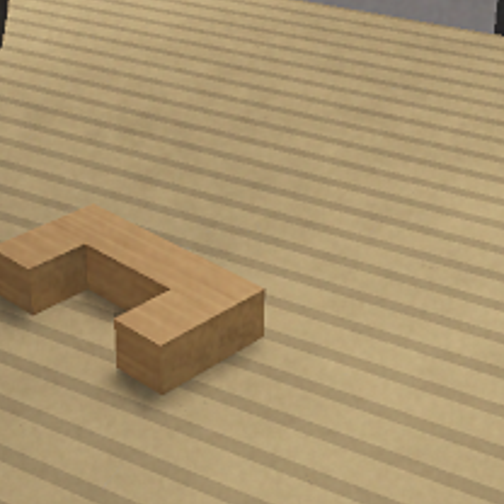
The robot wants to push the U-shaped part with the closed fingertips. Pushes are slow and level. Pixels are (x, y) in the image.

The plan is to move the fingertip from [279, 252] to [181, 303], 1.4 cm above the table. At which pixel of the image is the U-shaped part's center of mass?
[133, 286]

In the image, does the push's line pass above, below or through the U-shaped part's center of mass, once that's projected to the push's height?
Below it

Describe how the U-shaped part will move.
It slides, and turns clockwise by about 25° (seen from above).
